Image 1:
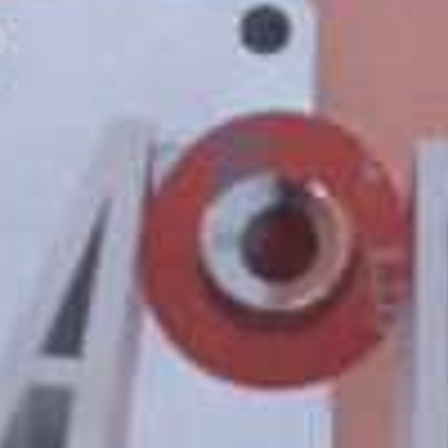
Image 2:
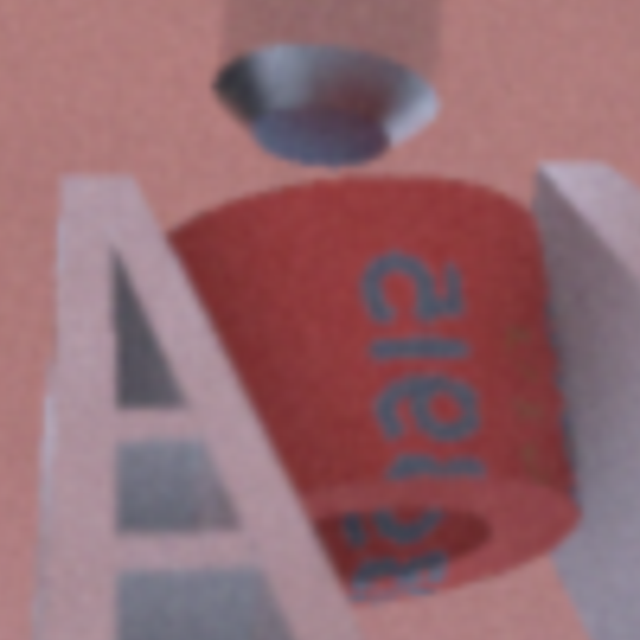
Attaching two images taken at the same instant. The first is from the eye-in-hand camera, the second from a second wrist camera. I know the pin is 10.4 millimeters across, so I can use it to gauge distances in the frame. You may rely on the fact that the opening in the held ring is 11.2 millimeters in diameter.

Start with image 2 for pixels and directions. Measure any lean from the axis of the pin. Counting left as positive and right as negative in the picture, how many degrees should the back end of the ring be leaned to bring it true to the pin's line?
13°
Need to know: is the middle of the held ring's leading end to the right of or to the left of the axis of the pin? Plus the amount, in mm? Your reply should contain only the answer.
right, 1 mm
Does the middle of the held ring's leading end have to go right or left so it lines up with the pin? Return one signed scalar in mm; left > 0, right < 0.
1
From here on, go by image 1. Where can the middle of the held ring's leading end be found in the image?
[277, 235]
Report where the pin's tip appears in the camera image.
[279, 245]
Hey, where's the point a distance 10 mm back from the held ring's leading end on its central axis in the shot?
[275, 250]
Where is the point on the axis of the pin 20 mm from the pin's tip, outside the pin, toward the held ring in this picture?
[341, 276]
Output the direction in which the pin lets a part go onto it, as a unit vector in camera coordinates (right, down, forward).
[-0.17, 0.13, 0.98]
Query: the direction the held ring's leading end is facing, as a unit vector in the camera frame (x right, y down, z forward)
[0.05, 0.13, 0.99]
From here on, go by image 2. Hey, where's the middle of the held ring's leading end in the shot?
[332, 259]
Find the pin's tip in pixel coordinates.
[320, 137]
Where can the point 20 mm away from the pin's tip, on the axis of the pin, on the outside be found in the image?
[268, 556]
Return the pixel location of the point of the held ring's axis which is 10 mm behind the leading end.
[356, 469]
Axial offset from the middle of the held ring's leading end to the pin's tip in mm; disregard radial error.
5 mm
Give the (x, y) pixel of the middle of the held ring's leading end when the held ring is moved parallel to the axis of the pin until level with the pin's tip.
[344, 154]
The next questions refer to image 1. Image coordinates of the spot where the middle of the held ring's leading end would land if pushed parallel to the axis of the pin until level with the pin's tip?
[262, 228]
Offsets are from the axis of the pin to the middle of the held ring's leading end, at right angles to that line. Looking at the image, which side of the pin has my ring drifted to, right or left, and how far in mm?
Left, 1 mm
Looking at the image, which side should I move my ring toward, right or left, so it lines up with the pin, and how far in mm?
Right, 1 mm
